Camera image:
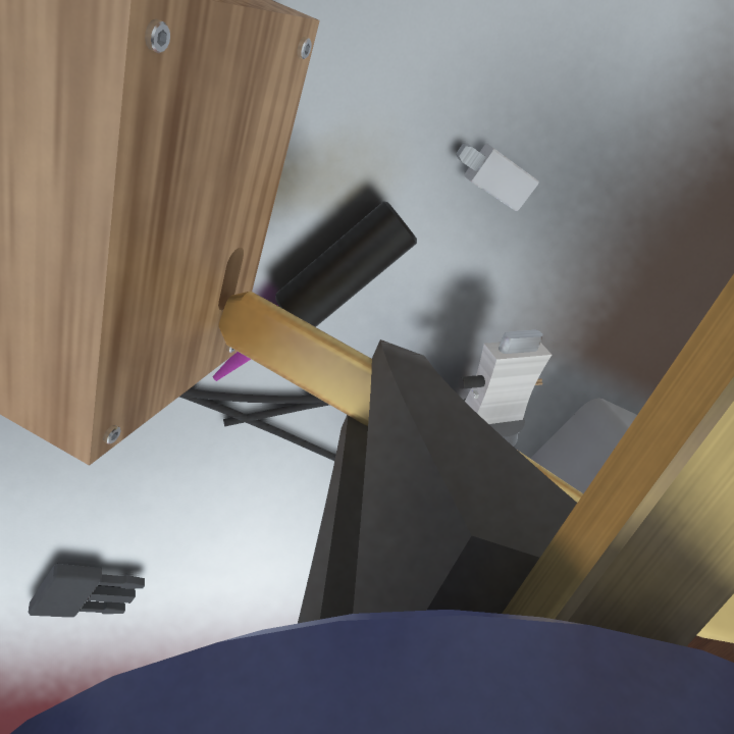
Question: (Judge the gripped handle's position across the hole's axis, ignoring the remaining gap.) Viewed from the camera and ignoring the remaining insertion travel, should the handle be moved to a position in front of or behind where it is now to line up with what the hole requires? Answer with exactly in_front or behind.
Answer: in_front
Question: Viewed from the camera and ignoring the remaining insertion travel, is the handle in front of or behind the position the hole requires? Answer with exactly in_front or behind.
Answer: behind
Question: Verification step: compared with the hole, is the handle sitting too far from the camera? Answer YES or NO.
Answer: YES
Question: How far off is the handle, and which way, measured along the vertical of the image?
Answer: 7.7 mm toward the bottom
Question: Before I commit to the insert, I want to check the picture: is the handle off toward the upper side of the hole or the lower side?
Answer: It's off toward the lower side in the picture.
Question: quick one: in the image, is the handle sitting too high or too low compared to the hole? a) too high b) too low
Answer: b
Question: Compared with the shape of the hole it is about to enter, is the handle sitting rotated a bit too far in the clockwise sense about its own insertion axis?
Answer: Yes
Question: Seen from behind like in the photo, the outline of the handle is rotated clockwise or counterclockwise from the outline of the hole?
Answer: clockwise
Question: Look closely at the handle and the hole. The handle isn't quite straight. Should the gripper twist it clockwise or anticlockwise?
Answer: anticlockwise
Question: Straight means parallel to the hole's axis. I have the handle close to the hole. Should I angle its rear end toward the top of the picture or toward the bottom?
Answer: Top
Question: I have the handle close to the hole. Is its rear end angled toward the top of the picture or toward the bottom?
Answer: Bottom
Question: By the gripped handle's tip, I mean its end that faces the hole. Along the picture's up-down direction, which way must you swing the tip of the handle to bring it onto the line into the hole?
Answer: Downward
